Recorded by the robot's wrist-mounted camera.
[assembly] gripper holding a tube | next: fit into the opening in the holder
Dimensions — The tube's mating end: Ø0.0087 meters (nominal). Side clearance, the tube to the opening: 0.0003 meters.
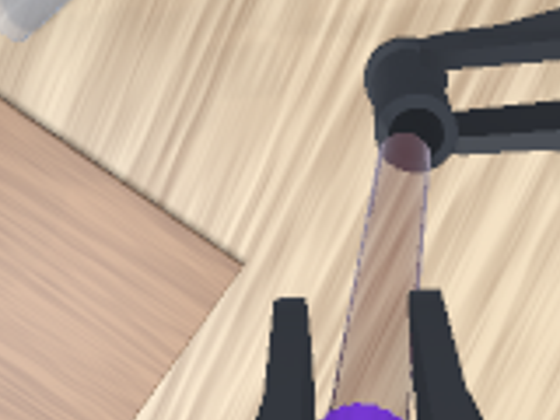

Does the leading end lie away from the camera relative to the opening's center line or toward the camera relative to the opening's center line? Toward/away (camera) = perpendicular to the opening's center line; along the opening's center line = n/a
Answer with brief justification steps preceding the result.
Leading end at (404, 153), opening at (416, 134)
Gap along the axis ≈ 0.8 mm
Pushed straight in, it lands at (404, 152)
Its miss has a component of 15.6 px away from the camera
Scale that way ≈ 5.7 px/mm
Offset = 15.6 / 5.7 = 2.7 mm
So: Away
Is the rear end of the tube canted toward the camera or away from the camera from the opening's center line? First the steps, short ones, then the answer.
If it were straight, the tube would be seen about 19° from end-on
It's seen about 26° from end-on
Its rear end leans 26 - 19 = 7° away from the camera, so its leading end points toward the camera
So: Away
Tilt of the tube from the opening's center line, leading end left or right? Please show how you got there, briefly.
Leading end at (404, 153)
50 mm back along its center line: (379, 333)
If it were straight, that would be at (424, 286)
The difference has a component of 52.3 px left
At about 8.33 px/mm, that's 52.3 / 8.33 = 6.3 mm
Its rear end leans asin(6.3 / 50) = 7° that way, so its leading end points right
So: Right
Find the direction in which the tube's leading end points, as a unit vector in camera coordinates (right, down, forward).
[0.16, -0.43, 0.89]
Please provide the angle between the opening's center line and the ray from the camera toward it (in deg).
18
